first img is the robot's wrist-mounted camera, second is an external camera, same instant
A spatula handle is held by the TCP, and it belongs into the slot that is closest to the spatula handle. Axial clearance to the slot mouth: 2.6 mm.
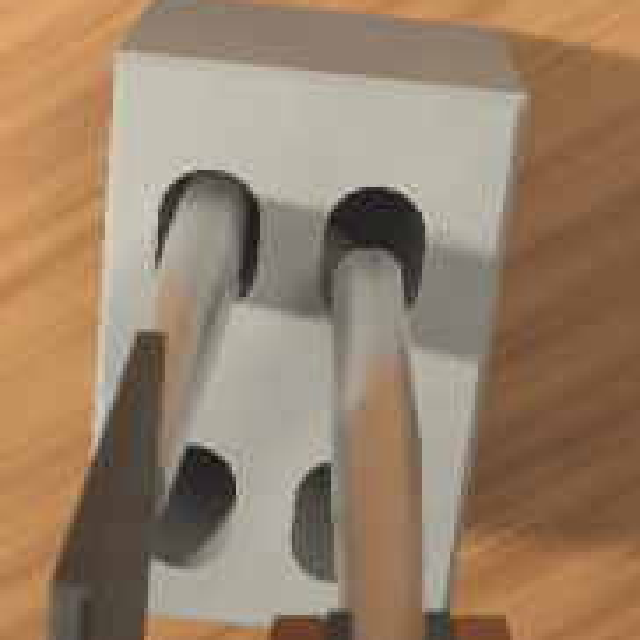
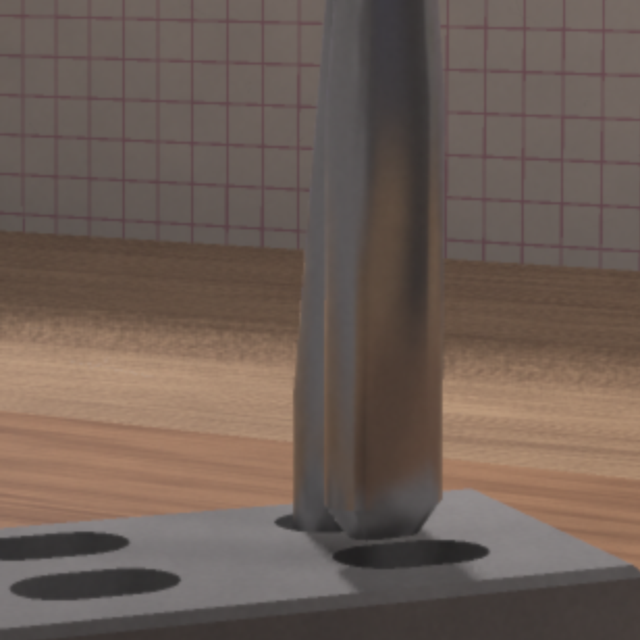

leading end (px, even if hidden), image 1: [366, 291]
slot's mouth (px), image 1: [372, 258]
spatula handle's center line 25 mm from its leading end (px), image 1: [370, 370]
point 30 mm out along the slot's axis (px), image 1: [377, 349]
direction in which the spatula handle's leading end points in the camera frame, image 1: [0.00, -0.33, 0.94]
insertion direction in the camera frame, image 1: [0.00, -0.33, 0.94]
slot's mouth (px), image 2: [411, 553]
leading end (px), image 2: [383, 534]
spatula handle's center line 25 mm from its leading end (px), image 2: [384, 323]
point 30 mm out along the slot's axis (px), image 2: [413, 302]
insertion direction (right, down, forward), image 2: [-0.01, 1.00, 0.07]
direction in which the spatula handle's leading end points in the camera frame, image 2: [-0.01, 1.00, 0.08]
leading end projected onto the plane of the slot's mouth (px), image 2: [382, 555]
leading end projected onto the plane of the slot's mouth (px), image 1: [366, 284]

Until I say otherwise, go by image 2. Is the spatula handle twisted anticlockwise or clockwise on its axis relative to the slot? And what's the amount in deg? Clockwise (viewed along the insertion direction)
anticlockwise, 6.0 deg

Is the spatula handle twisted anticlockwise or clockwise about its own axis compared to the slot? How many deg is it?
anticlockwise, 6.0 deg

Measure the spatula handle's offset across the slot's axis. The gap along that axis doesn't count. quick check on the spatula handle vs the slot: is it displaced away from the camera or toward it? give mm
toward the camera, 0.9 mm

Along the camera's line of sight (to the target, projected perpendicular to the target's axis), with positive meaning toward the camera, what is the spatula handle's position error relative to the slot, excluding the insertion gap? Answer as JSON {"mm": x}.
{"mm": 0.9}

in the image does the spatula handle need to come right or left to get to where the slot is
right

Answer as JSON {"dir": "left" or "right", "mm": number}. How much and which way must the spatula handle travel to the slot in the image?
{"dir": "right", "mm": 3.4}

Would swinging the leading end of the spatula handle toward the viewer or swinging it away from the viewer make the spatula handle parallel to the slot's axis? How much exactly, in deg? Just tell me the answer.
toward, 0.1 deg

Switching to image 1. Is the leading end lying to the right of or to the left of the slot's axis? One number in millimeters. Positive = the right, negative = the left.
-0.9

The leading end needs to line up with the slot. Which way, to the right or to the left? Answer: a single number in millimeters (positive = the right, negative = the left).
+0.9
